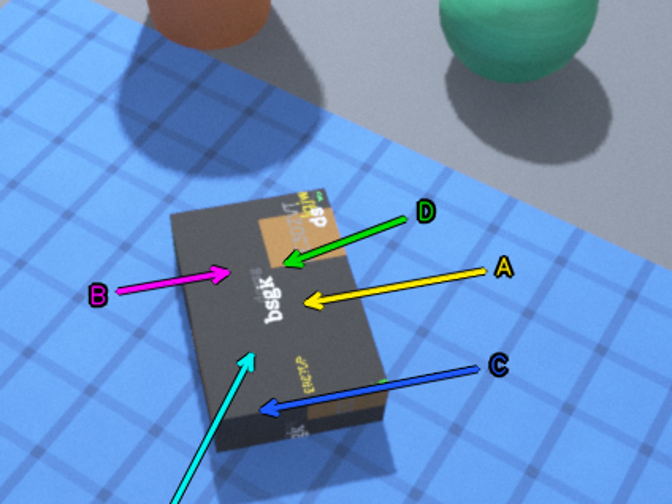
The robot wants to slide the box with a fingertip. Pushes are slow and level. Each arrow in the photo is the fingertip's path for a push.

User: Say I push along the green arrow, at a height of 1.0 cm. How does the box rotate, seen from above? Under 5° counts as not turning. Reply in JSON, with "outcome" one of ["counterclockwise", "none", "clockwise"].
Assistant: {"outcome": "counterclockwise"}

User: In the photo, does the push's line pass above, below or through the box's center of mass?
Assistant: Above it

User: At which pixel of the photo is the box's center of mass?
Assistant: (273, 314)

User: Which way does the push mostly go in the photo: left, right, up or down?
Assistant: left

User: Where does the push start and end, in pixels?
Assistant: From (404, 219) to (287, 263)
